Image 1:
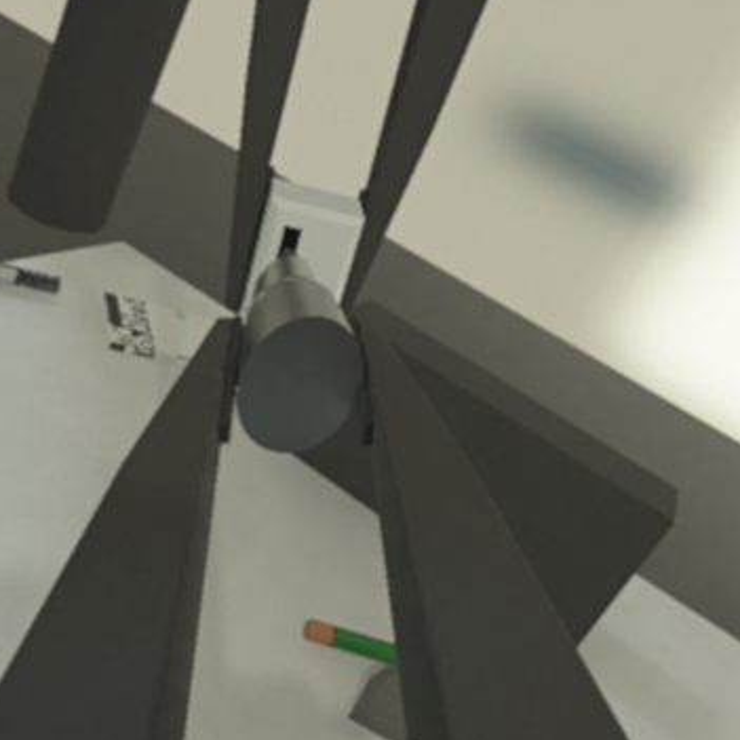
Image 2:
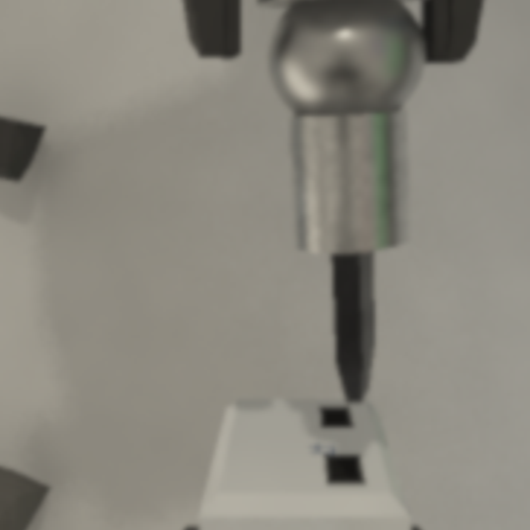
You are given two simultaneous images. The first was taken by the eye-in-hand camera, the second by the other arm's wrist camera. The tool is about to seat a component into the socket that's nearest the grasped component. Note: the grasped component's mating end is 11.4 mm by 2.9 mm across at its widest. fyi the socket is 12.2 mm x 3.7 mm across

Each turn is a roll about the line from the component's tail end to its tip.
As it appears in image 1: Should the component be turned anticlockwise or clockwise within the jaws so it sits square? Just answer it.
Anticlockwise
